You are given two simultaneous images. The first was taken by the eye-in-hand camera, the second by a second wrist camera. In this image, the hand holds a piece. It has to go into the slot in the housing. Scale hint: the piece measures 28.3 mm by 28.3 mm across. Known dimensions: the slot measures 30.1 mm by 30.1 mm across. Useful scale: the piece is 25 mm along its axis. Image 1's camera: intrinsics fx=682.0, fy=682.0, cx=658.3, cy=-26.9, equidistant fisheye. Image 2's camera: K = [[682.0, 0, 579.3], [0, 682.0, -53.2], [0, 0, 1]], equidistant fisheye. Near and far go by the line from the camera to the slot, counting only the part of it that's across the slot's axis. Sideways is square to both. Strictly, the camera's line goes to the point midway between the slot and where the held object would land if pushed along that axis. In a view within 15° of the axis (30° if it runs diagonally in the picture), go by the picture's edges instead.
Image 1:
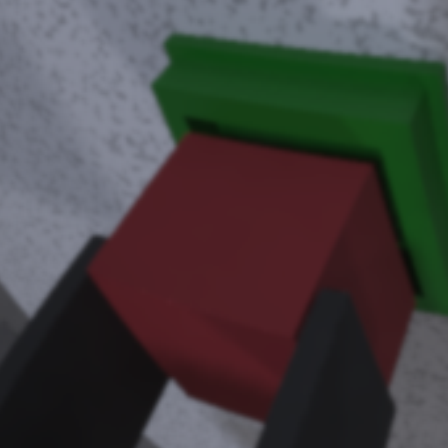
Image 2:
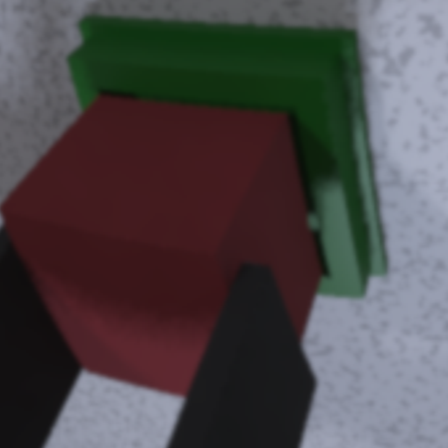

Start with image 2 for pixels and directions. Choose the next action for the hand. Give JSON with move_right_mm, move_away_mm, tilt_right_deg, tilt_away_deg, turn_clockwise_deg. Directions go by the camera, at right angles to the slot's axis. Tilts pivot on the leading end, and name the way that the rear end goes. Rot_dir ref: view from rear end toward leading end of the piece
{"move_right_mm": 0.4, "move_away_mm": 0.6, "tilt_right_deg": 0, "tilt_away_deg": 0, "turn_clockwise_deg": 0}
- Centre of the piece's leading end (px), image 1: x=302, y=225
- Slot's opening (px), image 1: x=304, y=214
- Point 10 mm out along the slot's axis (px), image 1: x=276, y=269
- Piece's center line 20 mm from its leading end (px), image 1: x=243, y=342
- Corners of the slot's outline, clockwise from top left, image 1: x=183, y=115, x=380, y=148, x=425, y=297, x=251, y=262
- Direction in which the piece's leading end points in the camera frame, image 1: [0.03, -0.47, 0.88]
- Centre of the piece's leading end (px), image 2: x=209, y=192
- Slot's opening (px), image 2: x=213, y=190
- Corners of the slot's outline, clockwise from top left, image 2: x=97, y=88, x=295, y=107, x=331, y=277, x=153, y=253
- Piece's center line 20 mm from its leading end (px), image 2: x=152, y=296
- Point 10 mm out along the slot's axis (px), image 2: x=187, y=237
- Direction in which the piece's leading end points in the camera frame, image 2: [-0.07, -0.33, 0.94]
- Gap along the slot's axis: 1.3 mm
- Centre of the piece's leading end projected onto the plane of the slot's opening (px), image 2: x=212, y=186
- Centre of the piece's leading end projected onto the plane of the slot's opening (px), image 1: x=305, y=218
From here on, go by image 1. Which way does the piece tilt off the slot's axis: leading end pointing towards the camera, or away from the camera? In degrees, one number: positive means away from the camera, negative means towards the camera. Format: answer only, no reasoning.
0
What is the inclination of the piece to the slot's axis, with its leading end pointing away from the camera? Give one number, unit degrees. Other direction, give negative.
0
